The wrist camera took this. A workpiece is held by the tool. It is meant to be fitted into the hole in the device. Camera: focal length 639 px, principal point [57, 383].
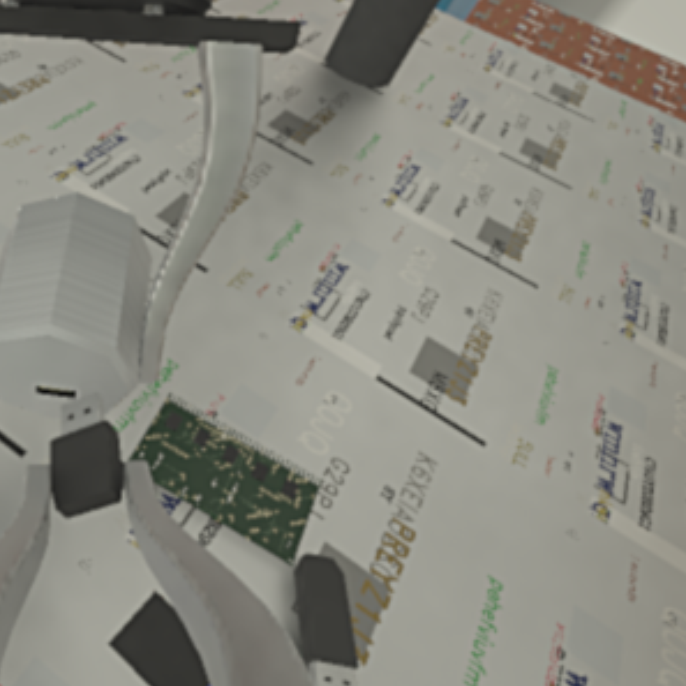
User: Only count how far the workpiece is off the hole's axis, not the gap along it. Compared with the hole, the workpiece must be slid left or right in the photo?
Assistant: Left

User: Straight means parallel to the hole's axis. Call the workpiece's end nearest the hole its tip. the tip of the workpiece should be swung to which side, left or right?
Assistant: right

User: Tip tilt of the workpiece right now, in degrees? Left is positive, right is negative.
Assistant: +9°

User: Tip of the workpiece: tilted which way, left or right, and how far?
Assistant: 9° to the left

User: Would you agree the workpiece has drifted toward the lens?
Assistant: Yes

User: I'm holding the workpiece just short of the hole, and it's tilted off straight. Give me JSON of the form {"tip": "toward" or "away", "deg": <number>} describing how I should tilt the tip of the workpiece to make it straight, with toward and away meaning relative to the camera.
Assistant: {"tip": "toward", "deg": 11}

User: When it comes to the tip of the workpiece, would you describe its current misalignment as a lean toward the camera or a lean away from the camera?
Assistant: Away

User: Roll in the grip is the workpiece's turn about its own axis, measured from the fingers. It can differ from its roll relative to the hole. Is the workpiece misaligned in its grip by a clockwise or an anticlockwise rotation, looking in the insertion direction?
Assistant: Anticlockwise

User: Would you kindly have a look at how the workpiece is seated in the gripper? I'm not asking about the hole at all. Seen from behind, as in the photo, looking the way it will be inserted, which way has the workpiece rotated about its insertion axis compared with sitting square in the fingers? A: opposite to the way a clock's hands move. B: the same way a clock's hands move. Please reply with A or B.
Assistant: A

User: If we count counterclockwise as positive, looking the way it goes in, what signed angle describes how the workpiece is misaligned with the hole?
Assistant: 30°

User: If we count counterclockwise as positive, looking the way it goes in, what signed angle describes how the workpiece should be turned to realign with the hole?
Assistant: -30°

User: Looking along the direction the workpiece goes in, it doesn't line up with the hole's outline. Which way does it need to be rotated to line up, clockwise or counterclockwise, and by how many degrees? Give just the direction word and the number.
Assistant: clockwise 30
